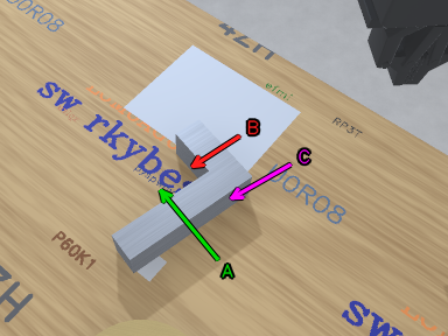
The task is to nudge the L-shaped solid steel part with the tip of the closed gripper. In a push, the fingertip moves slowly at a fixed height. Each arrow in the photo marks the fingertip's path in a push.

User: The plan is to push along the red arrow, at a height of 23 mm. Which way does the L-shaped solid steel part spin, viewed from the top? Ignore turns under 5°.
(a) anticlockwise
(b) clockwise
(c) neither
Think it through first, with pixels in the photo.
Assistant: The push goes from (238, 136) to (193, 166).
In the photo, it goes mostly left.
The center of mass is at (189, 196). Projected to the push's height, it's at (189, 190).
The push's line passes above the center of mass.
Pushing left, above the center of mass, turns it counterclockwise.
Answer: a
